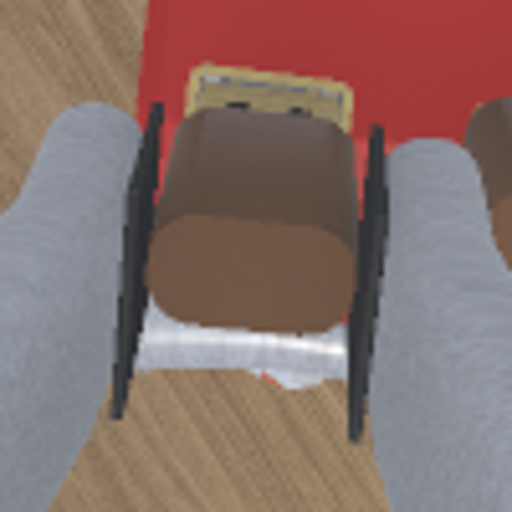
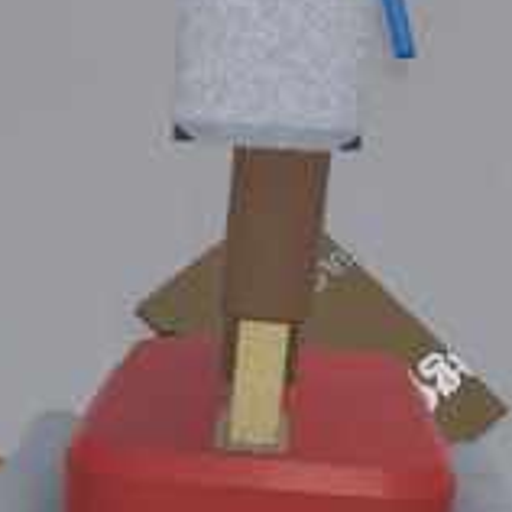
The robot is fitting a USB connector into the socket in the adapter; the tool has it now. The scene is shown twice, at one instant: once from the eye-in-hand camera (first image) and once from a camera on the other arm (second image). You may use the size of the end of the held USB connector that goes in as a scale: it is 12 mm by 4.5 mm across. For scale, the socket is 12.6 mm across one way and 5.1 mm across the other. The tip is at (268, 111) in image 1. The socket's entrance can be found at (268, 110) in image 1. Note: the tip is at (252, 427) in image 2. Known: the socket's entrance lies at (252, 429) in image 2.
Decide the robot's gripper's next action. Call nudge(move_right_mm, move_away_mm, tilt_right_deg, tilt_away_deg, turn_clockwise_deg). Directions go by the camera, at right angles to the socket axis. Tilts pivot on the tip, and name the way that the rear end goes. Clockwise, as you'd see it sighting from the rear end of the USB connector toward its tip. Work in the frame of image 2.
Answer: nudge(0.0, 0.0, -1, 0, 2)

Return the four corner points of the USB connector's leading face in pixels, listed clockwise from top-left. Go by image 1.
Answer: (203, 80), (339, 94), (334, 142), (198, 128)

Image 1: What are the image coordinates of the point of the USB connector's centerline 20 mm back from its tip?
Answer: (259, 195)

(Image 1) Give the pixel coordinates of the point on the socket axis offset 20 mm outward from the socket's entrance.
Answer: (260, 189)

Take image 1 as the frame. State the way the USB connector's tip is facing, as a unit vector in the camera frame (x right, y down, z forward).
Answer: [0.06, -0.46, 0.89]

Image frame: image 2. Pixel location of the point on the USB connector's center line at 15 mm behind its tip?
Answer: (268, 278)

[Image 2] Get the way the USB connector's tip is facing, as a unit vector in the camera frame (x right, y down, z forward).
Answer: [-0.10, 0.92, 0.38]

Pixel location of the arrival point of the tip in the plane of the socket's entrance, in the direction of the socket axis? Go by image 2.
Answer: (252, 429)

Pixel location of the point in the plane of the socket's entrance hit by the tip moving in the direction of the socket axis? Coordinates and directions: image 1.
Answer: (268, 111)

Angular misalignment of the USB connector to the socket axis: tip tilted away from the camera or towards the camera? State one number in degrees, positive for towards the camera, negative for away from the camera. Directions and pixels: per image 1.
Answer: 1
